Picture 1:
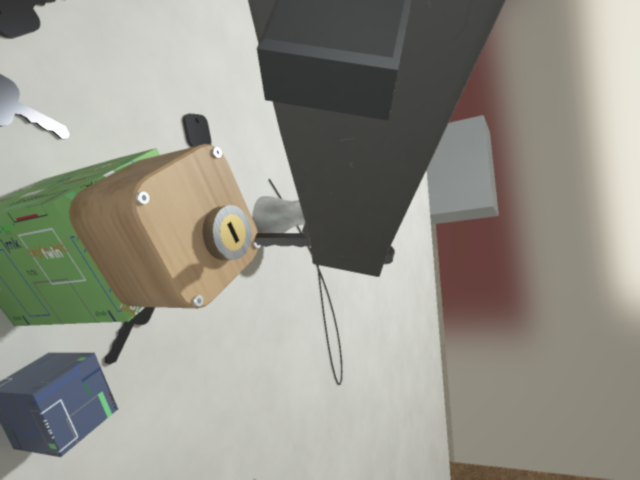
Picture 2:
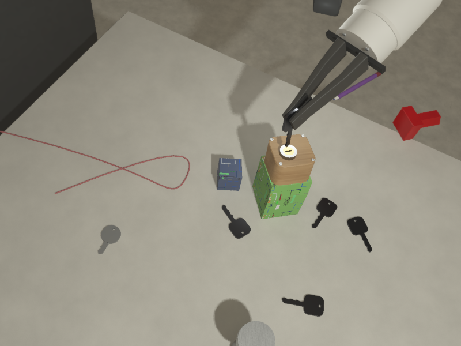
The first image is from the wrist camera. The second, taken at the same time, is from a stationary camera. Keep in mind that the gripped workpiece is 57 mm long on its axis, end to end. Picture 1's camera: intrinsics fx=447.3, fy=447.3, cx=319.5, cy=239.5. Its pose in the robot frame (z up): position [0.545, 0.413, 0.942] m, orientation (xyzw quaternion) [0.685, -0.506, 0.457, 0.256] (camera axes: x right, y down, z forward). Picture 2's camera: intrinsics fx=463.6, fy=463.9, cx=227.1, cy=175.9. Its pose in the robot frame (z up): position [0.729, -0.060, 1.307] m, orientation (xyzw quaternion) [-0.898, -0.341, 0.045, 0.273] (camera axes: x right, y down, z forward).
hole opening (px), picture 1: (233, 232)
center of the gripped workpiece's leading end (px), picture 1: (256, 240)
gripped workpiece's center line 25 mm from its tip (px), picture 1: (306, 241)
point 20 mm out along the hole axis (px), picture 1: (272, 229)
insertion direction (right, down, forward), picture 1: [-0.84, 0.06, 0.53]
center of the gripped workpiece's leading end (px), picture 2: (286, 146)
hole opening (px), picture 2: (288, 150)
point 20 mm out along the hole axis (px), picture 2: (291, 140)
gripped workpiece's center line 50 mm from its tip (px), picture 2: (292, 115)
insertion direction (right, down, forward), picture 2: [-0.08, 0.61, 0.79]
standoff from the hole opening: 9.6 mm
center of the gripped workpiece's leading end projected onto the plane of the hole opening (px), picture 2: (285, 151)
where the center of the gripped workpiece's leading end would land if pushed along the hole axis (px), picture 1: (238, 242)

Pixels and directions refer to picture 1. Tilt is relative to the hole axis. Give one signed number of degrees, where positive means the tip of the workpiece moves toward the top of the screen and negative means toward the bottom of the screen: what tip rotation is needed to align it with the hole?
-4

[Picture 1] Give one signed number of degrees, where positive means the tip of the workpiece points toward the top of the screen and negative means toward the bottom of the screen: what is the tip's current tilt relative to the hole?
4

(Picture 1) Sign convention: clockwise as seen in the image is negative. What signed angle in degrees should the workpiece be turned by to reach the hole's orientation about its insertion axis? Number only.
-30

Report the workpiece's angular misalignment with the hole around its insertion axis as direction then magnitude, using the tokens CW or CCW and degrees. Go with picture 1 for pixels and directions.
CCW 30

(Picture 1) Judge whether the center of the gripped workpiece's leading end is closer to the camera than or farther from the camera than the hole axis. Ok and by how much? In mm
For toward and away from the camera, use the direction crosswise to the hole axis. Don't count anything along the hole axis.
farther, 2.7 mm

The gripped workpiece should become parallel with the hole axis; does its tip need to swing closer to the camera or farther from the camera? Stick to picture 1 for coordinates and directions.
closer

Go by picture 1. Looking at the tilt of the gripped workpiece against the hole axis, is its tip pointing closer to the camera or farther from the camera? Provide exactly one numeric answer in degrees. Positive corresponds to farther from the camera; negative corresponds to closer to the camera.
5

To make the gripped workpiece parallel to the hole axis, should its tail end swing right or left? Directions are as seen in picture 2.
right

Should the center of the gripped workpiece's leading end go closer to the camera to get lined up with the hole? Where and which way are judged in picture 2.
no

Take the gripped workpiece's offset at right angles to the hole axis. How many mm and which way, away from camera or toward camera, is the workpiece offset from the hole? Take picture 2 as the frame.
2.8 mm toward the camera.
